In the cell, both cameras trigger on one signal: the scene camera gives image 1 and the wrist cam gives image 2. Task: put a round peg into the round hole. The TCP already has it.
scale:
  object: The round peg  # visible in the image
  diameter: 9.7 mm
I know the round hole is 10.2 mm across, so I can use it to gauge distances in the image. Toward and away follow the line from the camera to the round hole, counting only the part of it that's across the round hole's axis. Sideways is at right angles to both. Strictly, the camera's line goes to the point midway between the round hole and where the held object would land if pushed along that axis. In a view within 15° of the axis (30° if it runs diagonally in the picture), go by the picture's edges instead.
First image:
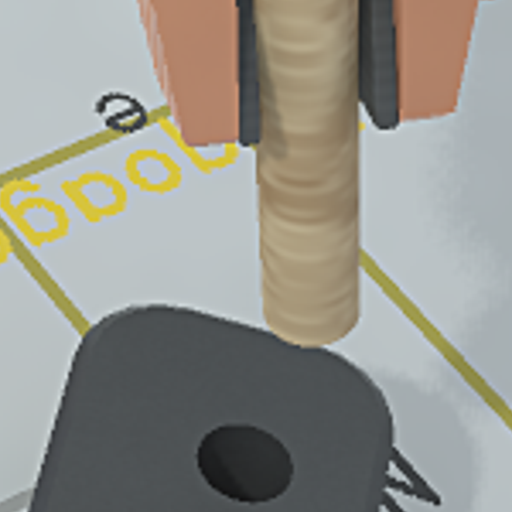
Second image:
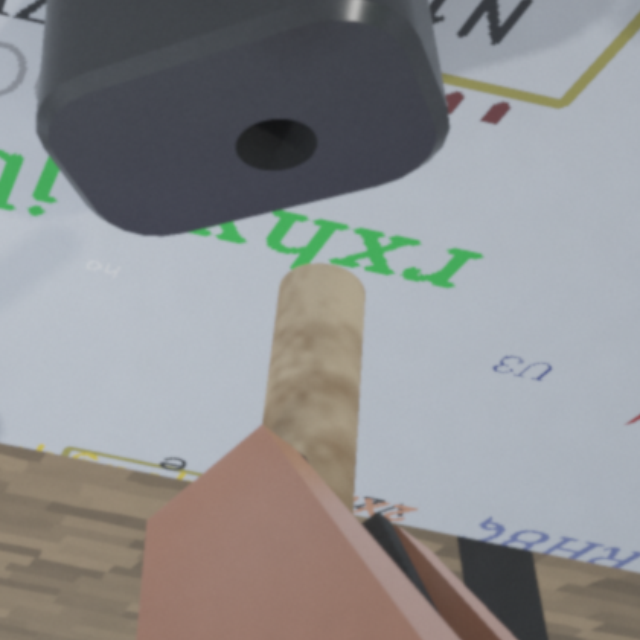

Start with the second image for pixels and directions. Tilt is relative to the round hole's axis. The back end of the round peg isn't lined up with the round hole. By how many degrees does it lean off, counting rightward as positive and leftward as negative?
-7°

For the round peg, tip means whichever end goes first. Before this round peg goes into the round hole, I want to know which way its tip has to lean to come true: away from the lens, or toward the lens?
Toward the lens

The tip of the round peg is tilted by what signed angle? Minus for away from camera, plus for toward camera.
-11°
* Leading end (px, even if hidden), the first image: (311,312)
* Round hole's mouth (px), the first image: (244,463)
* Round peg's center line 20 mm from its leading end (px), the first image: (308,186)
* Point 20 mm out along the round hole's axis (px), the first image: (282,349)
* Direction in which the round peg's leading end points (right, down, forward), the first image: [0.20, 0.67, 0.72]
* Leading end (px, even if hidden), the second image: (321,289)
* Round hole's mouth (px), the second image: (276,145)
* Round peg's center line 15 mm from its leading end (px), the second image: (313,385)
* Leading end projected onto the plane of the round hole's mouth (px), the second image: (309,146)
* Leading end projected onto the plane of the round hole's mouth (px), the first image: (268,441)
